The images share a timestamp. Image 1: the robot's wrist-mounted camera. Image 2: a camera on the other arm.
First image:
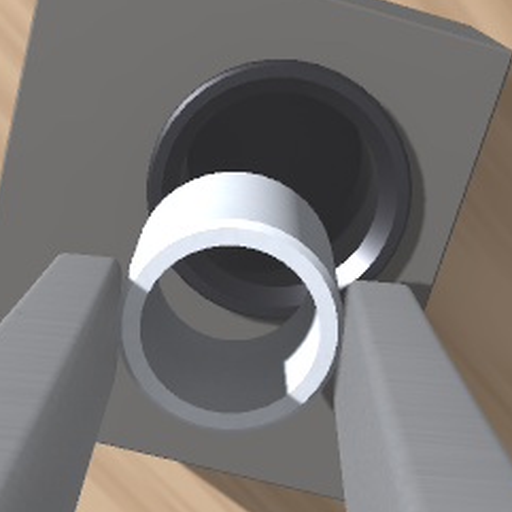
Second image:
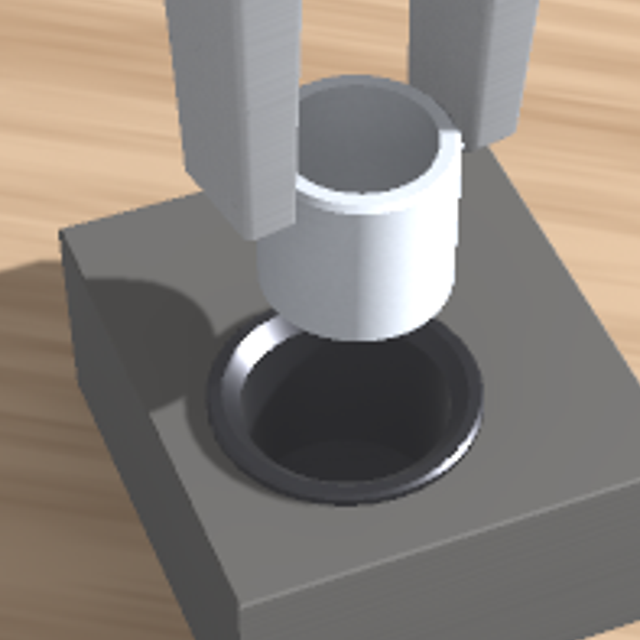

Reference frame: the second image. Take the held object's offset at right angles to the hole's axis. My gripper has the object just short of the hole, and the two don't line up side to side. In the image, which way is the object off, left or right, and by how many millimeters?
Right, 1.0 mm

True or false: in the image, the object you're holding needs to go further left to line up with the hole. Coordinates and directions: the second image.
True

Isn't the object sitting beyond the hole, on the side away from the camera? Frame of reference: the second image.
Yes

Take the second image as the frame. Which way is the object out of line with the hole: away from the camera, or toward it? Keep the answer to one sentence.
It is out of line away from the camera.
